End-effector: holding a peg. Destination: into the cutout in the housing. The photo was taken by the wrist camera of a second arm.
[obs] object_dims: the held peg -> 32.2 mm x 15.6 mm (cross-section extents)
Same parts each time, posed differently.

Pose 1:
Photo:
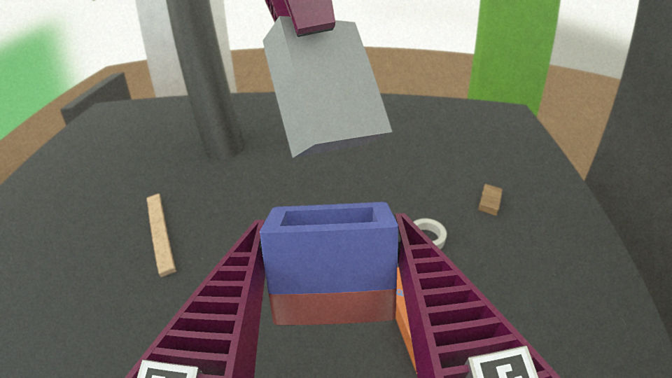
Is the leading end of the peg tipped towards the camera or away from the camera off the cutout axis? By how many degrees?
16.1 deg towards
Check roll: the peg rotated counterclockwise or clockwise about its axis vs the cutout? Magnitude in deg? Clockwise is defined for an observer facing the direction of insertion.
35.4 deg counterclockwise
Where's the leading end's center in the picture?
[343, 144]
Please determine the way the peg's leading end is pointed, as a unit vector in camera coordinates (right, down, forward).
[0.28, 0.96, -0.04]
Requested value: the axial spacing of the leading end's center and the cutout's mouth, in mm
26

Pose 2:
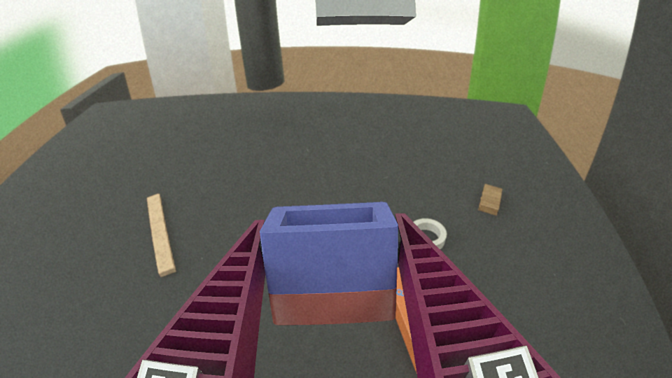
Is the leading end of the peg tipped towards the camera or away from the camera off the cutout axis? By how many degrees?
1.9 deg away
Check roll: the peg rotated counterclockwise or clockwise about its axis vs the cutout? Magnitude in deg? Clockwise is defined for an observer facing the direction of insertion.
3.2 deg counterclockwise
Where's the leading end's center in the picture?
[364, 20]
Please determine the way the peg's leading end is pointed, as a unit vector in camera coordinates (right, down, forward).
[0.05, 0.96, 0.27]
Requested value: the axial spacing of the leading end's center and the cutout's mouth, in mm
68

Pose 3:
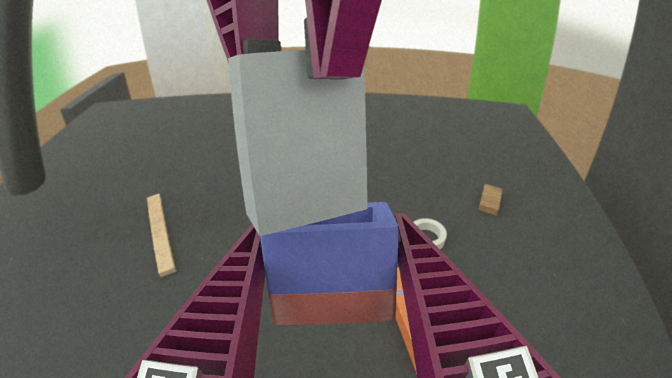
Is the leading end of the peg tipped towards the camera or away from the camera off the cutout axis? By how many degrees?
6.8 deg away
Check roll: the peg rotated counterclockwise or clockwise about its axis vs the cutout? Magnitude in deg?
25.9 deg counterclockwise
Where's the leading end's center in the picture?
[305, 211]
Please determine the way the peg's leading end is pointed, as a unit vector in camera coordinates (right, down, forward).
[0.04, 0.94, 0.35]
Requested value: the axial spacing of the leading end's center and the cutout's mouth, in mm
9

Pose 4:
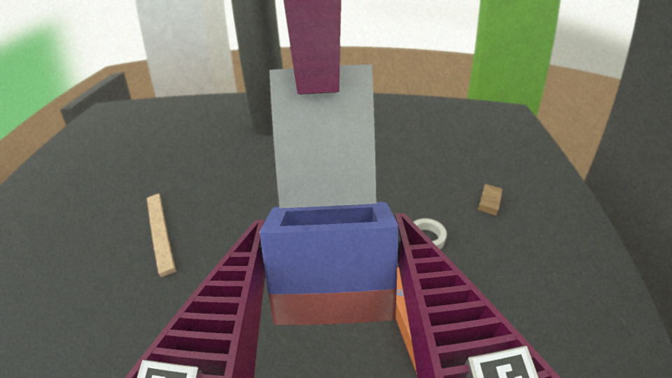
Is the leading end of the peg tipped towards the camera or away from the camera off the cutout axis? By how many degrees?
0.0 deg
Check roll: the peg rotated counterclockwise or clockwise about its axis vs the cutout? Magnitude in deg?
0.0 deg
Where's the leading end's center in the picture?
[328, 199]
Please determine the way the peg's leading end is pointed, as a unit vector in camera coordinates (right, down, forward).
[0.05, 0.97, 0.24]
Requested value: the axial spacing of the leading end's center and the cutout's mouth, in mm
6

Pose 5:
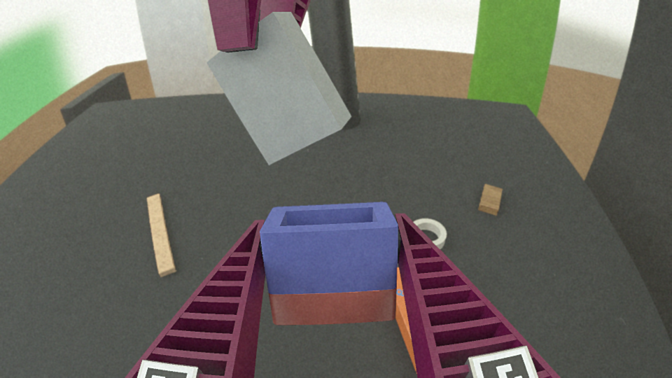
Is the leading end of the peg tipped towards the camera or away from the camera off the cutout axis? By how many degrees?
4.1 deg away
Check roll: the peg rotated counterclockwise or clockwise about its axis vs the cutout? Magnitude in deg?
19.1 deg clockwise
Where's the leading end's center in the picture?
[309, 140]
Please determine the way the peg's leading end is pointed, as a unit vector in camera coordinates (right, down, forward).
[0.49, 0.82, 0.30]
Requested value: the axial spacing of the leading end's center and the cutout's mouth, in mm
26

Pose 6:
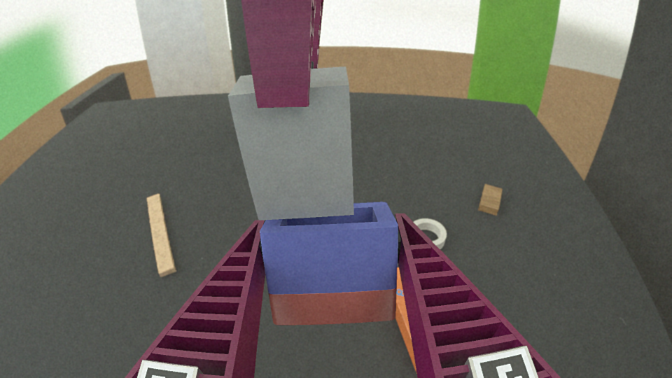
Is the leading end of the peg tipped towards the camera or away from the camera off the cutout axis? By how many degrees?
24.1 deg away
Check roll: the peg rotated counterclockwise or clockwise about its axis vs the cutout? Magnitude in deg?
0.0 deg
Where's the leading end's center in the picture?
[306, 202]
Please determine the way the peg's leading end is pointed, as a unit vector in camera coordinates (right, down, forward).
[0.05, 0.79, 0.61]
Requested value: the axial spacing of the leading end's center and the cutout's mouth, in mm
6

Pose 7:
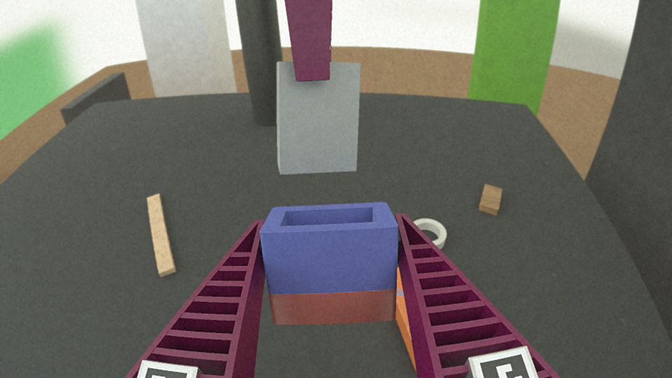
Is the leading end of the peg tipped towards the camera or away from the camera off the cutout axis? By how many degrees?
5.8 deg away
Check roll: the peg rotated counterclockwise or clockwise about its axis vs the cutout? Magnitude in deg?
12.7 deg counterclockwise
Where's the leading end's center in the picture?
[315, 167]
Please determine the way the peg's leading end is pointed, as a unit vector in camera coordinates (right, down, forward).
[-0.03, 0.94, 0.33]
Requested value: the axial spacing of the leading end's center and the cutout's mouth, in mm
12

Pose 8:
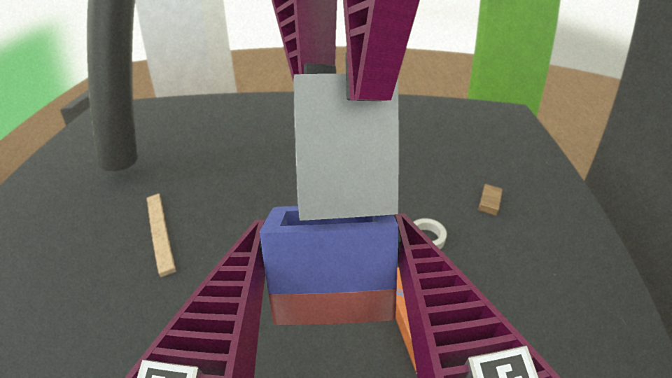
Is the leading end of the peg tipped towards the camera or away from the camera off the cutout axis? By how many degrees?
2.3 deg towards
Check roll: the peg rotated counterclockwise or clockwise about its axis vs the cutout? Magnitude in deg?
7.5 deg counterclockwise
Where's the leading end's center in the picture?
[345, 211]
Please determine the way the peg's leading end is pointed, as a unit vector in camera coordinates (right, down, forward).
[0.02, 0.98, 0.20]
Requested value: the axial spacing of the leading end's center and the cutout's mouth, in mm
3
